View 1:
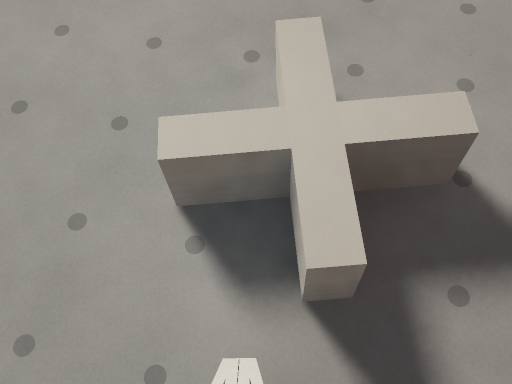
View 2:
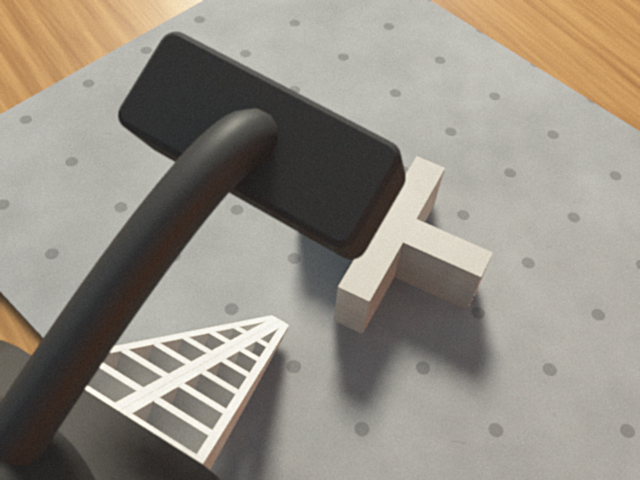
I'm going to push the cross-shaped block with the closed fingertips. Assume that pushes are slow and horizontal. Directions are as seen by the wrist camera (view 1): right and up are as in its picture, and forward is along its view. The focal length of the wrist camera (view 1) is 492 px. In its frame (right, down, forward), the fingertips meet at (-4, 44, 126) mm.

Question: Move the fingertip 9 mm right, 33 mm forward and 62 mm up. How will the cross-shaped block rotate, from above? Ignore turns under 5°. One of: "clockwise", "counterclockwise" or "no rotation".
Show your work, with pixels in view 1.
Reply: The push goes from (239, 365) to (270, 138).
In view 1, it goes mostly up.
The center of mass is at (311, 152). Projected to the push's height, it's at (310, 165).
The push's line passes left of the center of mass.
Pushing up, left of the center of mass, turns it clockwise.
Answer: clockwise
